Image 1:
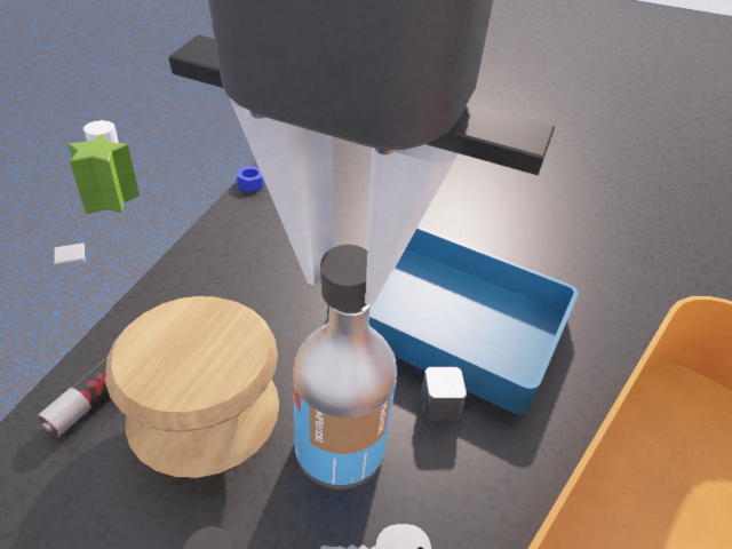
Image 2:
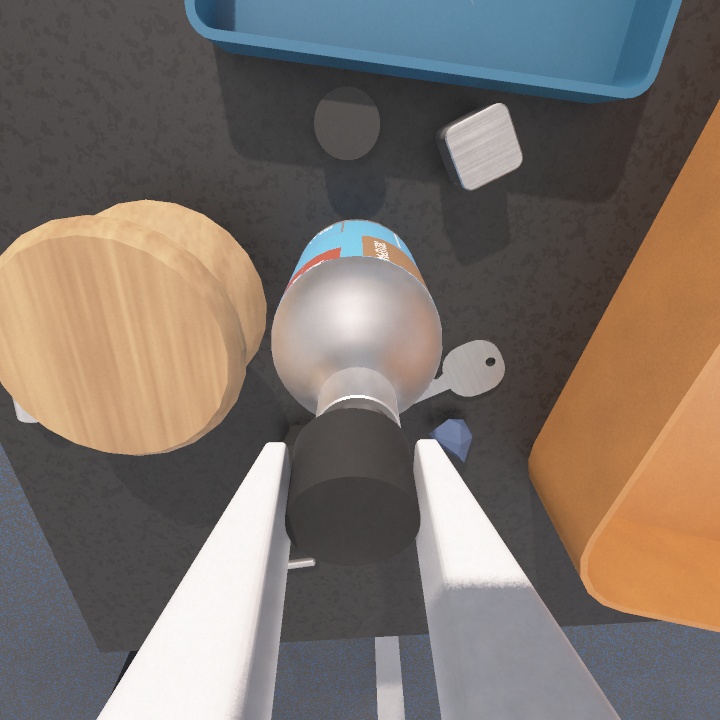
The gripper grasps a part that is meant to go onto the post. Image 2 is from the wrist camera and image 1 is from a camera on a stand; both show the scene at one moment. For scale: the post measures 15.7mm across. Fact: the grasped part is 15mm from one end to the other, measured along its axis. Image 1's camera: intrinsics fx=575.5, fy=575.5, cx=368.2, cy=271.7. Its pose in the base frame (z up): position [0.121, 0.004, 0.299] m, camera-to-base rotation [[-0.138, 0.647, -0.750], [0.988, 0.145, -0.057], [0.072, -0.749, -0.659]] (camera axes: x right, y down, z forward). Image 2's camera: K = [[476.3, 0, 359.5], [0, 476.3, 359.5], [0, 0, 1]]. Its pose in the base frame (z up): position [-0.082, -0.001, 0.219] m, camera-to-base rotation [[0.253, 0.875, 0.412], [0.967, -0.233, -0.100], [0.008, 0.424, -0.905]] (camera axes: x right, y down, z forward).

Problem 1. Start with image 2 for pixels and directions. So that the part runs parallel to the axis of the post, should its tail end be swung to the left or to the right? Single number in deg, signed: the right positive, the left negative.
-1.1
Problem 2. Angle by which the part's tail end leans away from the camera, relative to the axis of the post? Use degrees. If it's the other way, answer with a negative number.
7.5
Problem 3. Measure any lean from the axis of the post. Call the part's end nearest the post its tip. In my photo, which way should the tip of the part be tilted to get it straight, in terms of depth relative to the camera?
Away from the camera
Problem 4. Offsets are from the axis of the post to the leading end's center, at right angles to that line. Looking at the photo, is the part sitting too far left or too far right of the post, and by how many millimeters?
Too far left, 1 mm
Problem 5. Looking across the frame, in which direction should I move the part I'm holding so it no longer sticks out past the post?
To the right.
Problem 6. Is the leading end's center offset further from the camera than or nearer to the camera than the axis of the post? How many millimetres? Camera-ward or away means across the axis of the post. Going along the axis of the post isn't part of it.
1 mm further
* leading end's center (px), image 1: (347,291)
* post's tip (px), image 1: (350,299)
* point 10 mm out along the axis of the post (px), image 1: (351,280)
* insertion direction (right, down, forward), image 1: [-0.07, 0.75, 0.66]
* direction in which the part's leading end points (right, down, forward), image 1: [-0.04, 0.66, 0.75]
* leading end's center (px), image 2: (351,452)
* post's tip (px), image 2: (357,434)
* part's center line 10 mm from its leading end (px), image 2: (352,497)
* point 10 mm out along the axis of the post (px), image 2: (357,469)
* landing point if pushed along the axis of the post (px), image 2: (351,436)
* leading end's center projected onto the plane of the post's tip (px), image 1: (347,300)
